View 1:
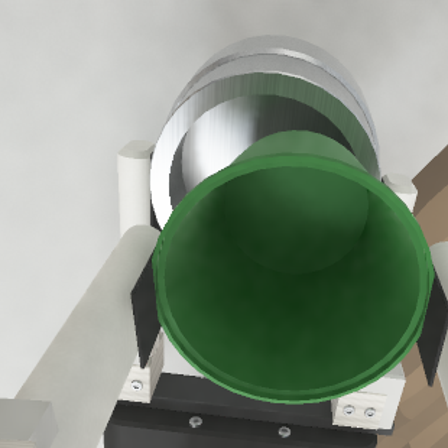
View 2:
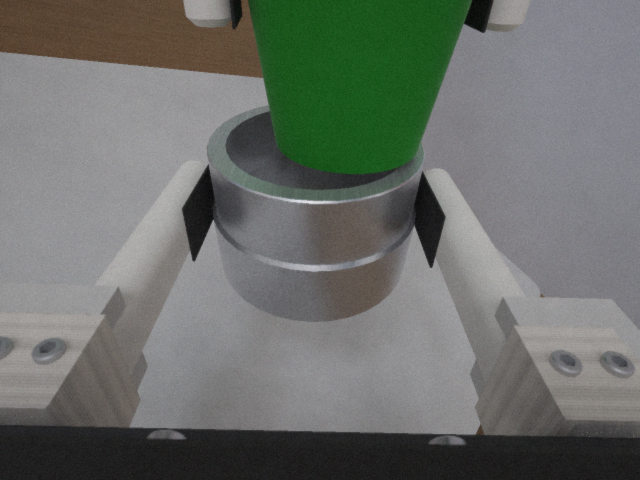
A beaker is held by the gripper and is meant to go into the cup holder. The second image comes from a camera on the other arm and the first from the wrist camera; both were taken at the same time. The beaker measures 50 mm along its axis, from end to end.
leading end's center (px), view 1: (295, 208)
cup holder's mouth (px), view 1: (264, 197)
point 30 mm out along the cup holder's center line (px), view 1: (256, 246)
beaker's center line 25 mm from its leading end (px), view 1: (293, 246)
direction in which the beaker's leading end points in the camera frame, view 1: [0.05, -0.58, 0.81]
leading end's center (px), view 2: (346, 139)
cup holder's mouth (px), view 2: (316, 140)
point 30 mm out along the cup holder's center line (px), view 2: (319, 32)
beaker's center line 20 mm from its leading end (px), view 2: (351, 69)
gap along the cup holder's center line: 1.4 mm
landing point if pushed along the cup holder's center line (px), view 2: (346, 143)
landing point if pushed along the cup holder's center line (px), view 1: (295, 206)

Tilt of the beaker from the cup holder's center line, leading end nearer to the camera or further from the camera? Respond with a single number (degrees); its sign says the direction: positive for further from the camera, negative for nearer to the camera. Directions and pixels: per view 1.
2

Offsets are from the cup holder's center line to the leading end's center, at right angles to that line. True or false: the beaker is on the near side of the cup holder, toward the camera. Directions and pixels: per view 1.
False

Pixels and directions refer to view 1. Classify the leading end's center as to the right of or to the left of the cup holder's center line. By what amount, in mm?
9.1 mm right

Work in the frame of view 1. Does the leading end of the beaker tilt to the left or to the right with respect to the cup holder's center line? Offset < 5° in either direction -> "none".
none

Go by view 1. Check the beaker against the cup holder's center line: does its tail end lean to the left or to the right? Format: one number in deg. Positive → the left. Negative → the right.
0

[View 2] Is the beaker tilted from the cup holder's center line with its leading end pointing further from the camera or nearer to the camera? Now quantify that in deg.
2° nearer
